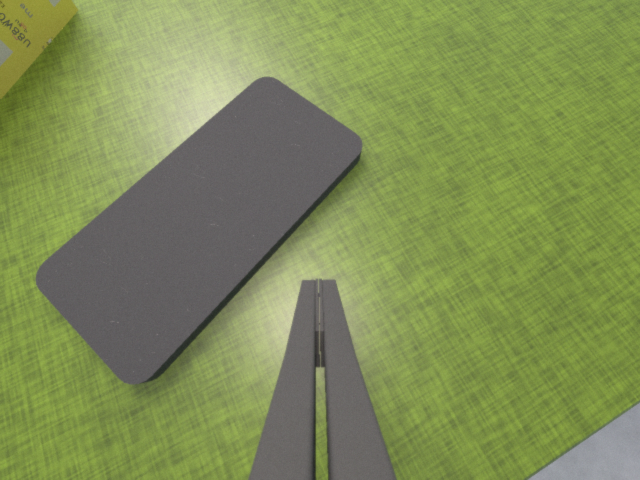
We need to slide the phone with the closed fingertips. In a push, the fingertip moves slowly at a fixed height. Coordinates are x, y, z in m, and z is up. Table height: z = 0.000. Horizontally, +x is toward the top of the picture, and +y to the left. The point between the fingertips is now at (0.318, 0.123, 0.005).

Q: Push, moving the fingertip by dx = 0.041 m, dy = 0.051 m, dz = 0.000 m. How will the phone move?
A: It slides along with almost no turn.

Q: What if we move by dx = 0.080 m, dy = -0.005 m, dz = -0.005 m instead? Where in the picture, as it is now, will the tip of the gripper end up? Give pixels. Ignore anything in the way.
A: (327, 149)

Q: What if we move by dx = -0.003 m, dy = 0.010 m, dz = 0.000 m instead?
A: (296, 299)
